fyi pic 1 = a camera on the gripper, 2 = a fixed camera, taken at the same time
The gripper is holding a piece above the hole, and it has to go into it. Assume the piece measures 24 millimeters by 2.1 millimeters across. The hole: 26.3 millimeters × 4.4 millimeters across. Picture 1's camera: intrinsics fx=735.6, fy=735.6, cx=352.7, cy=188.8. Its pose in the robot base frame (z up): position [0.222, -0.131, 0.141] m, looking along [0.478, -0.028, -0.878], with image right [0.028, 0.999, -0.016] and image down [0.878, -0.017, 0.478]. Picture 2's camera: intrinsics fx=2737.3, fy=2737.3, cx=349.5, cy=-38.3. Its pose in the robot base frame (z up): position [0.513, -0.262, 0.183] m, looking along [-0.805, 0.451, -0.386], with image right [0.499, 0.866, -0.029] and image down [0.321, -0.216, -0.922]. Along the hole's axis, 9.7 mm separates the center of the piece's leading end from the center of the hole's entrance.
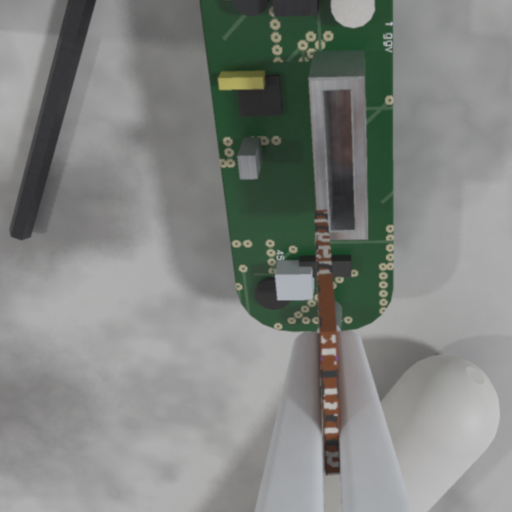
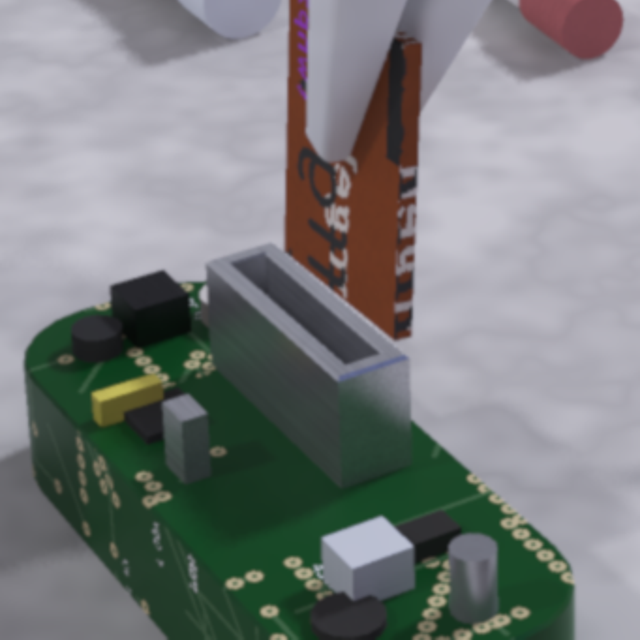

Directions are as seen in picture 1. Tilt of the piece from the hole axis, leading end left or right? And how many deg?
Left, 5 deg
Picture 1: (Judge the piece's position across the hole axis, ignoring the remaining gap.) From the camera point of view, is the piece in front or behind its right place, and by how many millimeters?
Behind, 16 mm
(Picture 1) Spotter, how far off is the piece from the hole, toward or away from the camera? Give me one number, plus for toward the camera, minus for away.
-16 mm
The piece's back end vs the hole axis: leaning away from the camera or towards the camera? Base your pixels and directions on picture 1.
Towards
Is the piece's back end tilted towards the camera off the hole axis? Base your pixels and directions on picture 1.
Yes
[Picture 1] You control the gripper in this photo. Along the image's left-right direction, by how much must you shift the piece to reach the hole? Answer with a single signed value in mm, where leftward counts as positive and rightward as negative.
-1 mm
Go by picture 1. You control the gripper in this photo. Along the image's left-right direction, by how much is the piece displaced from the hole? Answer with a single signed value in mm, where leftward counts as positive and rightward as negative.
+1 mm
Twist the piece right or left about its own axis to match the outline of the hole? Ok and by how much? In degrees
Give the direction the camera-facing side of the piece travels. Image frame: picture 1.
Left, 1 deg
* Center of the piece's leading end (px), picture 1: (322, 272)
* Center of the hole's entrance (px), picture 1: (339, 164)
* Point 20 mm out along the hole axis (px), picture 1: (335, 226)
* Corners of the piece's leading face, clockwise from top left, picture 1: (314, 209), (327, 209), (330, 330), (318, 331)
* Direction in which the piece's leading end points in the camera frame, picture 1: [-0.07, -0.44, 0.89]
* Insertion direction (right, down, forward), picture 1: [0.02, -0.48, 0.88]
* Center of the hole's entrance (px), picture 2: (304, 306)
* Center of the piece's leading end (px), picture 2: (345, 294)
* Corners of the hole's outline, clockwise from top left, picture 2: (231, 262), (265, 252), (381, 352), (345, 363)
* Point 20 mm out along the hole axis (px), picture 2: (297, 145)
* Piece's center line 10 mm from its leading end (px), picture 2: (348, 206)
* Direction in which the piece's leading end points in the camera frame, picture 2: [-0.03, 0.95, 0.32]
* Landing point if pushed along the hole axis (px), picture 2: (348, 374)
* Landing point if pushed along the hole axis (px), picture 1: (325, 241)
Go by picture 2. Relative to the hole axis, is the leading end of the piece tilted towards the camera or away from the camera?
Towards
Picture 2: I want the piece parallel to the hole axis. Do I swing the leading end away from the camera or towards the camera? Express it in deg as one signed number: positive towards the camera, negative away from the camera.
-4
